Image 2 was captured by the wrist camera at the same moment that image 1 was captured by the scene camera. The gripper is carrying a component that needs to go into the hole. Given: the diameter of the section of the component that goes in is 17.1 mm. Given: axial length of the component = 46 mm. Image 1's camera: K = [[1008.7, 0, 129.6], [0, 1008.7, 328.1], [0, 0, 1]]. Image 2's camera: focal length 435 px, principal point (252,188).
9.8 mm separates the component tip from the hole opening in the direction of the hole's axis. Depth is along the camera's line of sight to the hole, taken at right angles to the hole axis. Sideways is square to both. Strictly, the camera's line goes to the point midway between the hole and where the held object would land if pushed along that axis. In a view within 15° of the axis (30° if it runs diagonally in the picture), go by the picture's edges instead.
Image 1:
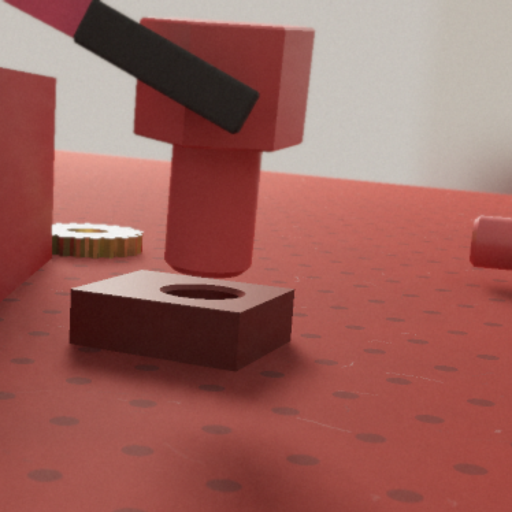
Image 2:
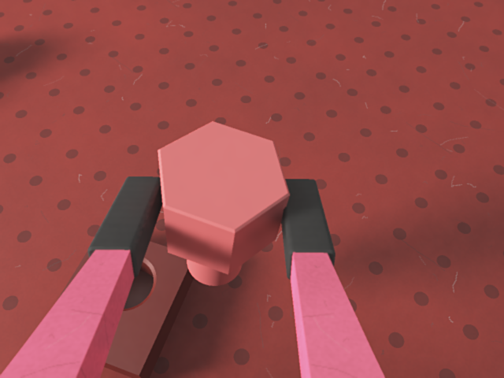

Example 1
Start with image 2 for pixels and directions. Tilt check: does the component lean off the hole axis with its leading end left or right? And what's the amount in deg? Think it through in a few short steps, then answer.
Leading end at (214,262)
30 mm back along its center line: (219,210)
If it were straight, that would be at (208,212)
The difference has a component of 11.5 px right
At about 3.87 px/mm, that's 11.5 / 3.87 = 3.0 mm
Its back end leans asin(3.0 / 30) = 6° that way, so its leading end points left
Answer: Left, 6°
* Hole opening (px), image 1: (202,291)
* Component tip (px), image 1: (206,268)
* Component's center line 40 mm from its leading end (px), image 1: (225,59)
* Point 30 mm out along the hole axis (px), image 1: (210,157)
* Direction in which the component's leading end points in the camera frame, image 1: [-0.06, 0.95, 0.31]
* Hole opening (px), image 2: (126,281)
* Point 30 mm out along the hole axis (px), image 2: (101,239)
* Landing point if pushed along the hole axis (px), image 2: (216,274)
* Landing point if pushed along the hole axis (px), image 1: (204,317)
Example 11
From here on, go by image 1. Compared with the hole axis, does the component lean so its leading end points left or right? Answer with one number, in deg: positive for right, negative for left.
-1
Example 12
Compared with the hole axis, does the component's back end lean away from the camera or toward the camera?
Toward
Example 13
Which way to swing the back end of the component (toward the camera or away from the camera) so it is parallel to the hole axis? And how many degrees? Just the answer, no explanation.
Away, 6°
